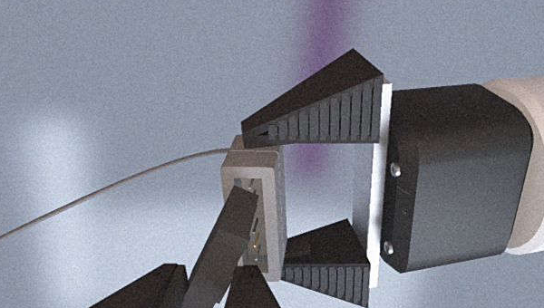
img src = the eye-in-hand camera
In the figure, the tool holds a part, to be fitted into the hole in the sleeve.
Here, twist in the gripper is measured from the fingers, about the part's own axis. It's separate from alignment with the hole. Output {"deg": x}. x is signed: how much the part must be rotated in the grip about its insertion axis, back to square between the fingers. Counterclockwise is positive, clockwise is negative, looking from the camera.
{"deg": 27}
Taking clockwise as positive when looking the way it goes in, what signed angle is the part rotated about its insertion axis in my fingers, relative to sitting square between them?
27°
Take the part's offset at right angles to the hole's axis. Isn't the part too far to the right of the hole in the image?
No
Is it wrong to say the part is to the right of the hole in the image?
Yes
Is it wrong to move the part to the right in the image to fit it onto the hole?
No
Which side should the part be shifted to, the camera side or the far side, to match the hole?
The camera side, 3.1 mm.
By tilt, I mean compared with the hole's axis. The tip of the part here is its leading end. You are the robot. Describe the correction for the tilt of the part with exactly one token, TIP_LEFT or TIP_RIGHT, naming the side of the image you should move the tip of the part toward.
TIP_RIGHT
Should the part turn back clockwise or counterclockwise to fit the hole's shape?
counterclockwise
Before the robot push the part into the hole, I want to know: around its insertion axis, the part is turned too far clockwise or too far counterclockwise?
Too far clockwise
